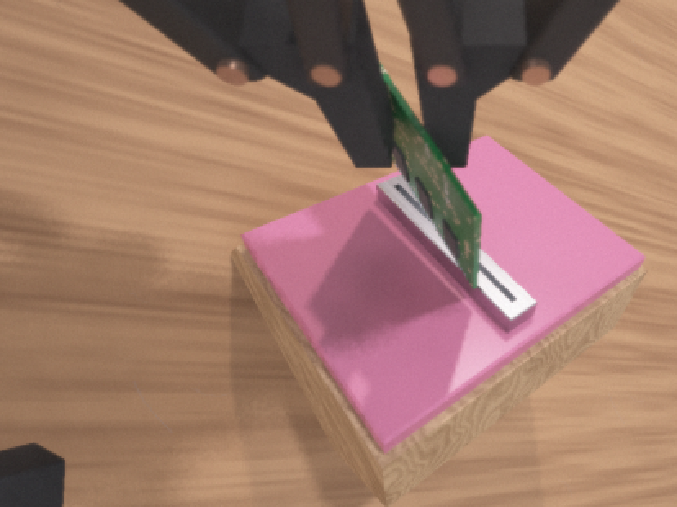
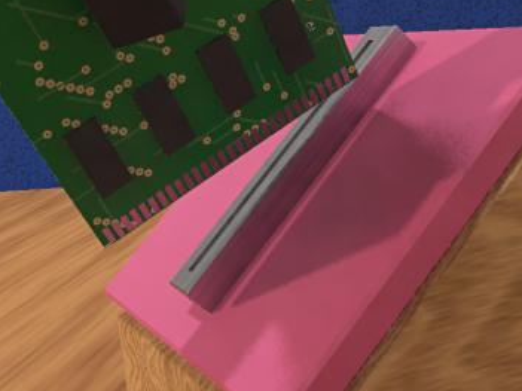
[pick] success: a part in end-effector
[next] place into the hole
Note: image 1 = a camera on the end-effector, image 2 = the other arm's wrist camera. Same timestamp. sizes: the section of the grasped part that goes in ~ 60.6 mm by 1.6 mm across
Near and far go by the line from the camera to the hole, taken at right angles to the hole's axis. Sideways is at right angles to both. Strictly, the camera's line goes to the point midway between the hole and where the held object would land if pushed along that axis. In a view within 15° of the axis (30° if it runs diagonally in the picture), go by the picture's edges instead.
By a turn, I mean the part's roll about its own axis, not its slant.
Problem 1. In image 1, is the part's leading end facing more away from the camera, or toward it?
away
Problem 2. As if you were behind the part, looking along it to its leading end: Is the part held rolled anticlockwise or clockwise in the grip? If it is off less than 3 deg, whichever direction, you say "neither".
anticlockwise
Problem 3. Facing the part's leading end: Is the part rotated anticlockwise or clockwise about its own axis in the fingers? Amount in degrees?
clockwise, 31 deg
